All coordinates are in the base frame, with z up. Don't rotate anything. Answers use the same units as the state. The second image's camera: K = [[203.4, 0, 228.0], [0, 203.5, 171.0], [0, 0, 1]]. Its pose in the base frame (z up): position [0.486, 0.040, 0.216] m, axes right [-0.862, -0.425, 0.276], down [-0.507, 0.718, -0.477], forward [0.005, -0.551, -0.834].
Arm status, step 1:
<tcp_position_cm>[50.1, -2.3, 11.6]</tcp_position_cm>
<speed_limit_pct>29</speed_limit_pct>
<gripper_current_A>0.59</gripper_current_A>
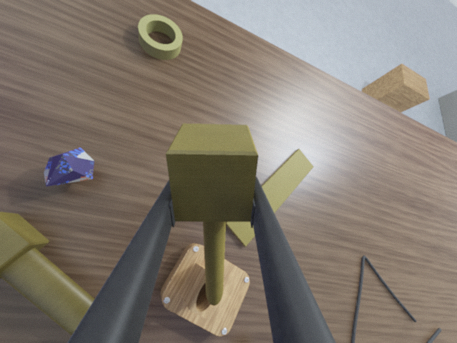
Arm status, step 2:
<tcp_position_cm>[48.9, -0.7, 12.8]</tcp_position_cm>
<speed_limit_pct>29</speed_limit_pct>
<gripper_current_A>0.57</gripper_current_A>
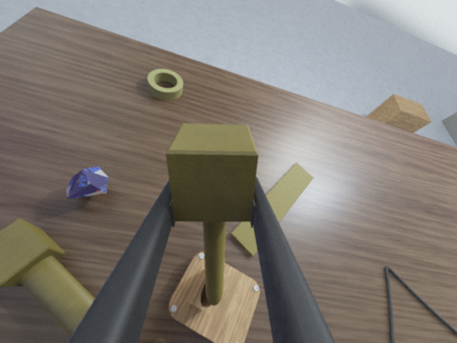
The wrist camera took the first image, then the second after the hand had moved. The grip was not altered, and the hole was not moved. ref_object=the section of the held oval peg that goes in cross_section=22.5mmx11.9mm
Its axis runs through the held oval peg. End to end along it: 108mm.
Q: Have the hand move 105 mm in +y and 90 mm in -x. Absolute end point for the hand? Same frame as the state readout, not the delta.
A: [39.9, 9.8, 12.8]
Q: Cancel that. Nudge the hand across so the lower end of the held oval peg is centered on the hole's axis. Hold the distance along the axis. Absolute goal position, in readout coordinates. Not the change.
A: [48.9, -0.6, 12.8]
